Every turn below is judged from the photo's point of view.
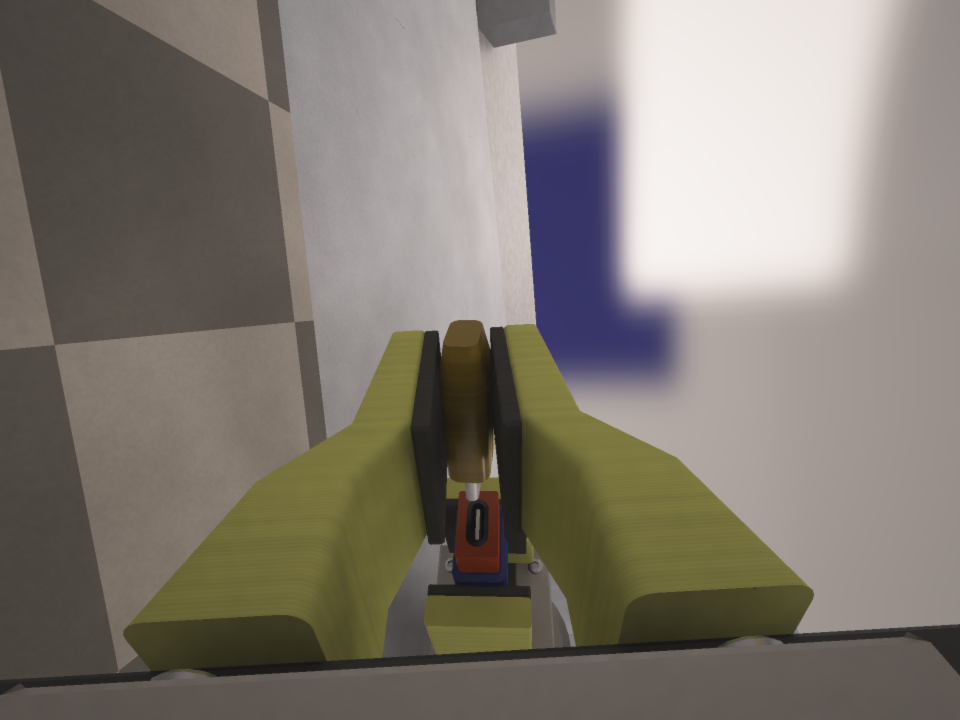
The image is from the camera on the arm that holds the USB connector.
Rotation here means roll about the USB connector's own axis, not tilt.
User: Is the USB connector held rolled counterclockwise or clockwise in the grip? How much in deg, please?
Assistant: Clockwise, 9°
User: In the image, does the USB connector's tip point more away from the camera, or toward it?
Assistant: Away
